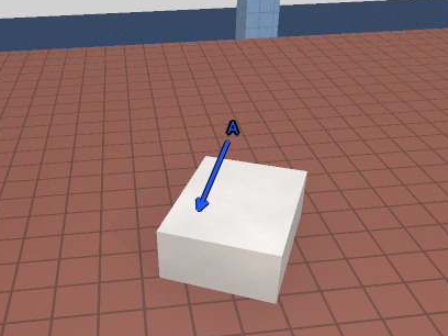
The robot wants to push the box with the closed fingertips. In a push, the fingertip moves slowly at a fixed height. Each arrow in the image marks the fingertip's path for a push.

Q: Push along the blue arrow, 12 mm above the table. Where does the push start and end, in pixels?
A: From (227, 142) to (198, 209)

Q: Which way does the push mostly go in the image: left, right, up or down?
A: down

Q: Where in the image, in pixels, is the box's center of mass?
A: (237, 221)

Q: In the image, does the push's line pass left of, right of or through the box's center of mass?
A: Left of it

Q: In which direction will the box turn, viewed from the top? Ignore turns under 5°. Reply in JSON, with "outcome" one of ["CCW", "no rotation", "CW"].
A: {"outcome": "CCW"}
